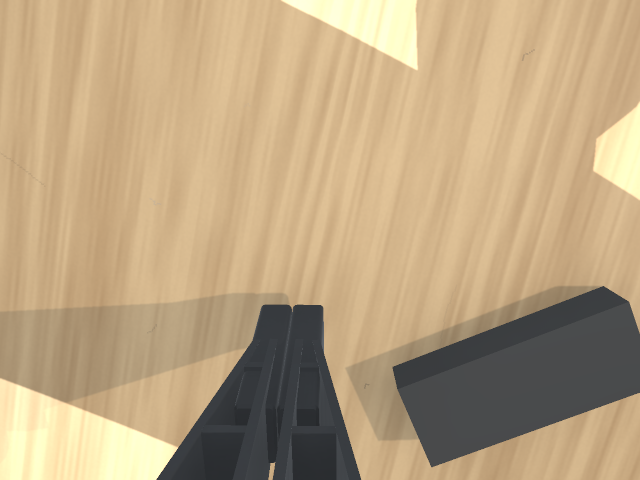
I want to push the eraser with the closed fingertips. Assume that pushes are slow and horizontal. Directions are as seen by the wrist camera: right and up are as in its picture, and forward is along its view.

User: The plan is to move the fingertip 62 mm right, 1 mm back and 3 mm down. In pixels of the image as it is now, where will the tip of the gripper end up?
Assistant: (563, 342)

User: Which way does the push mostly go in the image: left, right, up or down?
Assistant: right

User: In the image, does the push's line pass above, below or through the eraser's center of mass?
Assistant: Above it

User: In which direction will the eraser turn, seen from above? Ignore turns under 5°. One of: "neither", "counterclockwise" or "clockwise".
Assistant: clockwise

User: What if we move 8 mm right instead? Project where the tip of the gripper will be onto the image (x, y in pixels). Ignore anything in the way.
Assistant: (325, 327)
